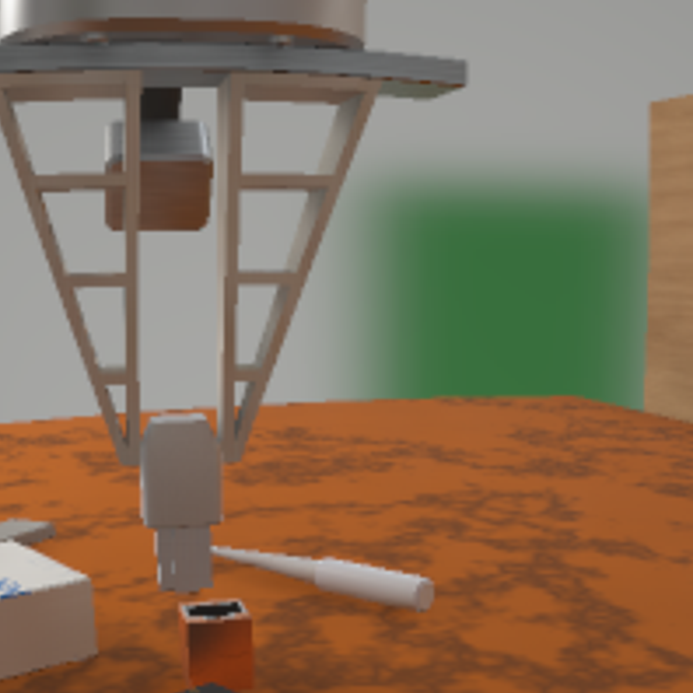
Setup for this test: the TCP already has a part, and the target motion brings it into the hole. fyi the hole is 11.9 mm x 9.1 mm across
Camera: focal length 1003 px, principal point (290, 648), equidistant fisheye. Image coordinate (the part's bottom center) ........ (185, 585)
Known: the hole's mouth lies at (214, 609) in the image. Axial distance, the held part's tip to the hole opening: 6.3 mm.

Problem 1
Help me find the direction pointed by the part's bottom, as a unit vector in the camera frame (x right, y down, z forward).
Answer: [0.01, 0.92, 0.39]
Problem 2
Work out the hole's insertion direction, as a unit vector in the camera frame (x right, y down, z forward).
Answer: [0.01, 0.94, 0.35]
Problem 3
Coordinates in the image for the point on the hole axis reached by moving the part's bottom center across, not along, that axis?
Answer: (213, 582)
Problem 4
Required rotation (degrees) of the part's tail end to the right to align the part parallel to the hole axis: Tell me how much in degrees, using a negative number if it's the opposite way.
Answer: 0
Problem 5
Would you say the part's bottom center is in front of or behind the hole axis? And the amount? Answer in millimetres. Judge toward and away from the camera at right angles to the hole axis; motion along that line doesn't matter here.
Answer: Hard to tell from this view: probably between 10.0 mm in front and 1.0 mm behind. I'd look again from closer, or from another side.
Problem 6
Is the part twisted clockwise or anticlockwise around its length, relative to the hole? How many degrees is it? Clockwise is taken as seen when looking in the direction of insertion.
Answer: Can't tell exactly from this view: probably between 22° clockwise and 10° anticlockwise. I'd look again from closer, or from another side.
